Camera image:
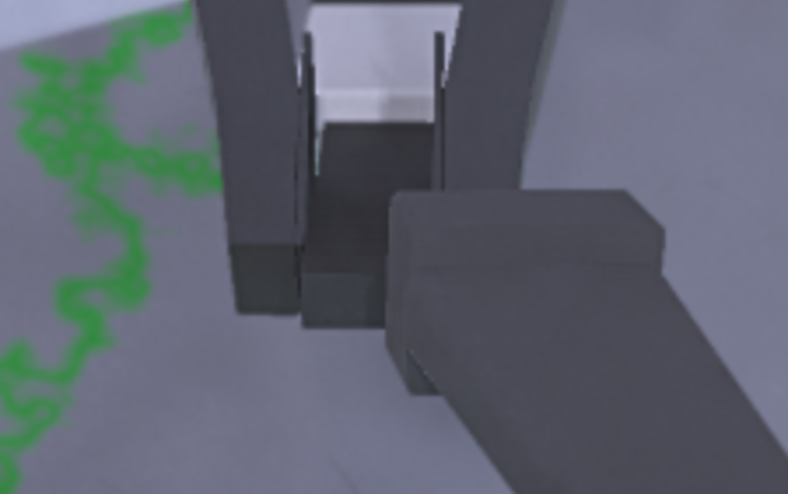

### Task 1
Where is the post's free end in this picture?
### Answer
(366, 301)
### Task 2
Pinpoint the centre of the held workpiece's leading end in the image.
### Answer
(506, 270)
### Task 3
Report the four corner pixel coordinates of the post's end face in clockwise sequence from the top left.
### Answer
(300, 273), (433, 274), (432, 328), (301, 328)
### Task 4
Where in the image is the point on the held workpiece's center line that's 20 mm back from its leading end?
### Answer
(565, 353)
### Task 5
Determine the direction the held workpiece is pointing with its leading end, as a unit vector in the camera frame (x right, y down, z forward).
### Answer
[-0.15, -0.44, 0.89]
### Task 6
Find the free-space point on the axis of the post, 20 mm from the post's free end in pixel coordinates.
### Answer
(359, 395)
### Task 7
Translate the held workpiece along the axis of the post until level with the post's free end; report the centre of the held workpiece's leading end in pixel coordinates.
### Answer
(505, 258)
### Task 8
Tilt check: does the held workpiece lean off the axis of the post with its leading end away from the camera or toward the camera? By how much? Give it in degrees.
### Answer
2° away
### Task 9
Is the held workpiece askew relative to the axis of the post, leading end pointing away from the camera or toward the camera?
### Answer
Away
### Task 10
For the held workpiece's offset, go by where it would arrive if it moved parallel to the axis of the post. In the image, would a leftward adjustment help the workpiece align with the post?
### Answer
Yes
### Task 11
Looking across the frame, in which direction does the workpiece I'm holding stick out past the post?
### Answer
To the right.
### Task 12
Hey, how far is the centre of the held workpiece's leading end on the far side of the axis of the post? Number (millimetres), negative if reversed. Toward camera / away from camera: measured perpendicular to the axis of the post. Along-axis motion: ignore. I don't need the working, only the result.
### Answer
-4
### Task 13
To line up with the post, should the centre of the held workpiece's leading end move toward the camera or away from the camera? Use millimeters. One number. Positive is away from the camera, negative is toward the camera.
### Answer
+4
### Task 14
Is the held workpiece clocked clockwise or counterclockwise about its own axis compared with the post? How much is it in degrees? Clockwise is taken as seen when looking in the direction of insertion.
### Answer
2° clockwise
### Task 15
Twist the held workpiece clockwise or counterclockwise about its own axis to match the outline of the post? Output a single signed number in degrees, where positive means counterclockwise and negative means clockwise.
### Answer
+2
